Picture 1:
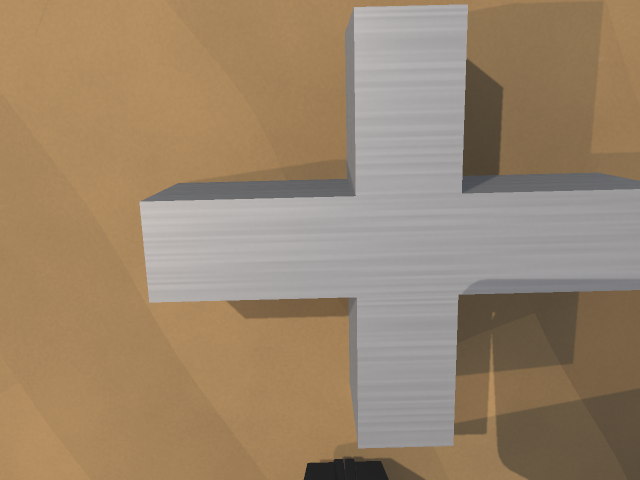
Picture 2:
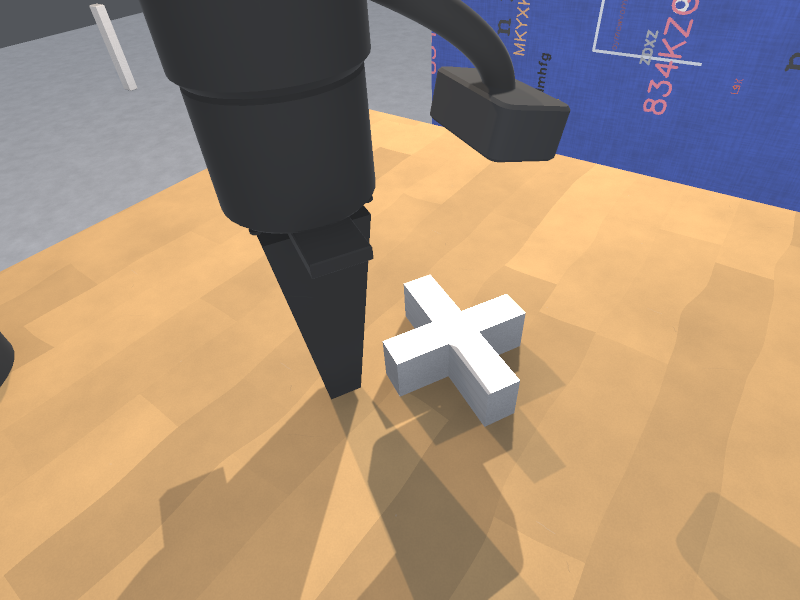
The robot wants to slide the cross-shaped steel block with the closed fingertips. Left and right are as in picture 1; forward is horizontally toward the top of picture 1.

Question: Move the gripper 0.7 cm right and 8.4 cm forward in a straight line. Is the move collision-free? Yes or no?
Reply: No
